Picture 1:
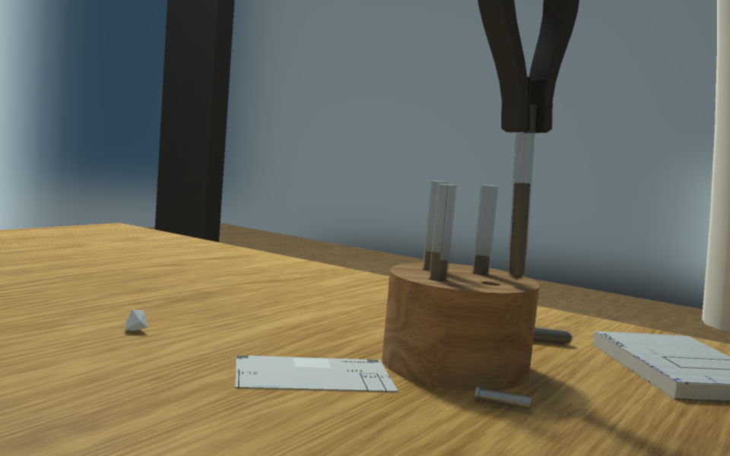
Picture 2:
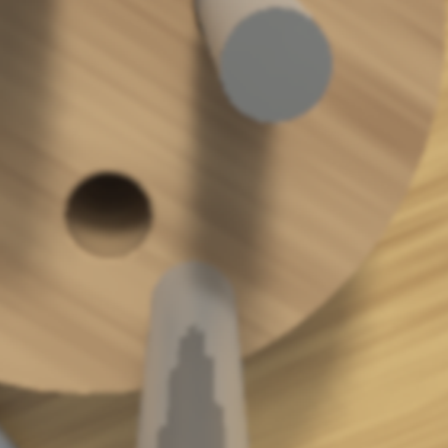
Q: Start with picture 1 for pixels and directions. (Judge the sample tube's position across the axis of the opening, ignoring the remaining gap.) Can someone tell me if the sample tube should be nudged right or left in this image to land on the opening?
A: It should be nudged left.
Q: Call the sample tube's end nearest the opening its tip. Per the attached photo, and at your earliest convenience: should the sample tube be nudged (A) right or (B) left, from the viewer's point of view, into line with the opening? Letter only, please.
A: B
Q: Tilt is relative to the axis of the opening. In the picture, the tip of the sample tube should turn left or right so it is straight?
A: left
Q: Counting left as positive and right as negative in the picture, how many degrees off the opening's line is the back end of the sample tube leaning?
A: 3°
